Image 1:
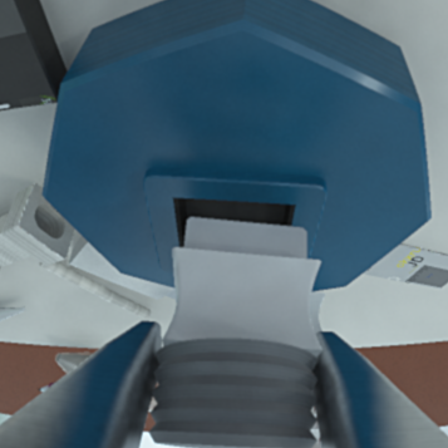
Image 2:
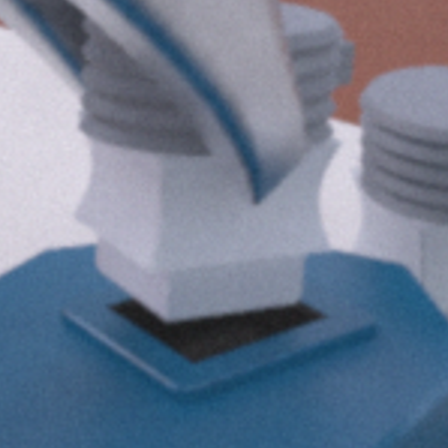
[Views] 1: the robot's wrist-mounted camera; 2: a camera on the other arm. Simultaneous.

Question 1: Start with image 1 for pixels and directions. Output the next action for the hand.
Tilt the gripped component's back end 8 deg closer to the camera, pivoting on its leading end. Roll it 5 deg counterclockwise, as seen from its back end. Move the gripped component 2.3 mm left and 2.5 mm farther from the camera. Then guide it straight in.
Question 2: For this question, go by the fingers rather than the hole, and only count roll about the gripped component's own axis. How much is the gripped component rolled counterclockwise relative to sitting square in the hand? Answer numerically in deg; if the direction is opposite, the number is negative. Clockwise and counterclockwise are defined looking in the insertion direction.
-5
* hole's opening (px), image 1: [233, 236]
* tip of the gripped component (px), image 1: [241, 247]
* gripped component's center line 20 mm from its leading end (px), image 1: [237, 322]
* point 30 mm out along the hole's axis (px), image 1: [225, 343]
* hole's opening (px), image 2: [216, 311]
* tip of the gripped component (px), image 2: [196, 287]
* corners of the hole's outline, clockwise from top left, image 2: [112, 306], [234, 267], [322, 316], [195, 360]
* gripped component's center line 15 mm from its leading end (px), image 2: [202, 208]
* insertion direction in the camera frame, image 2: [0.03, 0.91, 0.41]
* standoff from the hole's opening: 4.8 mm
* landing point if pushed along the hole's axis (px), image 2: [197, 310]
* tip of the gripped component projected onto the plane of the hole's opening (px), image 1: [242, 231]
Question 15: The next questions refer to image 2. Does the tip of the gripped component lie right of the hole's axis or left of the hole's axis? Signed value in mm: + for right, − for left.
-3.3
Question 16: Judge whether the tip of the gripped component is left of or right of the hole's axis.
left
